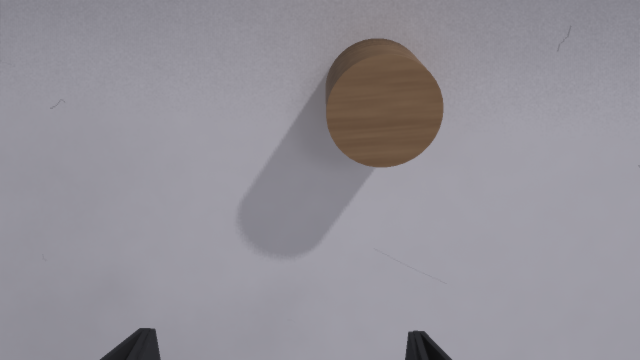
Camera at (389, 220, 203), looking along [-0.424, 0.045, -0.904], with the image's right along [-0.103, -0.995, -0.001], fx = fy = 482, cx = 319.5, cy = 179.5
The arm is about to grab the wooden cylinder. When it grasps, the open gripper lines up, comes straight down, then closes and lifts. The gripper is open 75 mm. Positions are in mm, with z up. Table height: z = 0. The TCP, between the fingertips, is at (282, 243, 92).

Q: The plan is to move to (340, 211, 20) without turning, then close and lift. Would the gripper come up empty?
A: No.

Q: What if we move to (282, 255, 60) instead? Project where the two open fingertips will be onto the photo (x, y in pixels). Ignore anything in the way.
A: (152, 286) and (358, 288)

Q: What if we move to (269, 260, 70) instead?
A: (139, 331) and (348, 334)

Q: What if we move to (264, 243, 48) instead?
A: (203, 298) and (389, 300)

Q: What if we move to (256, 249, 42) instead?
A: (195, 307) and (373, 309)

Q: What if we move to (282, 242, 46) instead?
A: (197, 260) and (389, 262)

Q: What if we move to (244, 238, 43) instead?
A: (226, 327) and (401, 329)
